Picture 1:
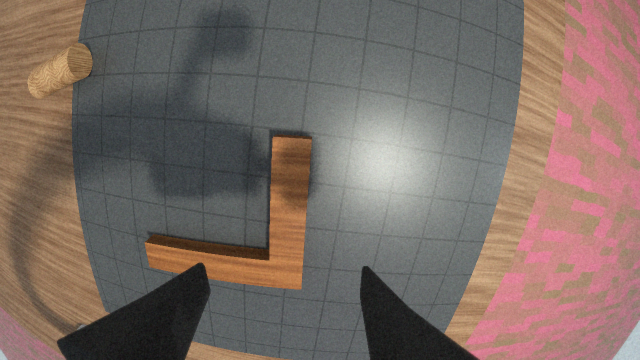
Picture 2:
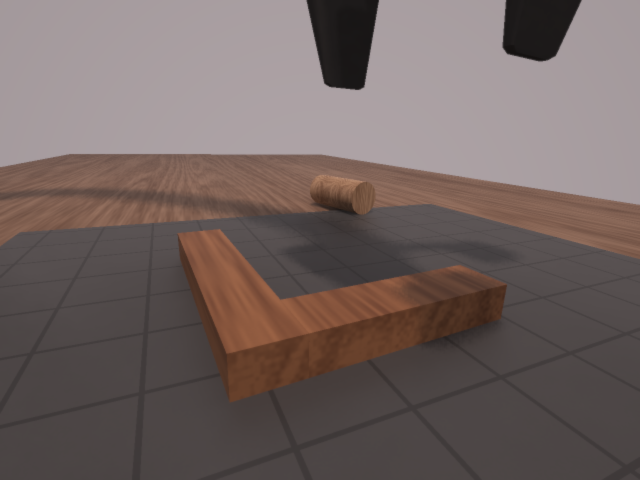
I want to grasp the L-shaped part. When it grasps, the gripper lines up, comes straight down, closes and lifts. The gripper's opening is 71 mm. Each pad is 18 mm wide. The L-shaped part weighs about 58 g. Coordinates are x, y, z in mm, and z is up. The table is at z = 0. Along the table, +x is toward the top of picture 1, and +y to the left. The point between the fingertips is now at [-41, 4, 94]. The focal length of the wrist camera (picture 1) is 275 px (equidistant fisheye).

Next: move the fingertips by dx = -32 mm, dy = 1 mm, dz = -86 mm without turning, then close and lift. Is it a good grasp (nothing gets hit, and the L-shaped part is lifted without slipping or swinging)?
No
